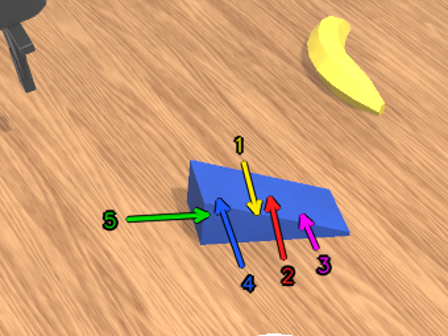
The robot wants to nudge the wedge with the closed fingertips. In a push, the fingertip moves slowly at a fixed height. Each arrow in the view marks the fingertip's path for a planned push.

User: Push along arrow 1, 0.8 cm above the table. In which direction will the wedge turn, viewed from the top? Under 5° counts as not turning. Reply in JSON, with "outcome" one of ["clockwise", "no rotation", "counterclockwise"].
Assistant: {"outcome": "clockwise"}
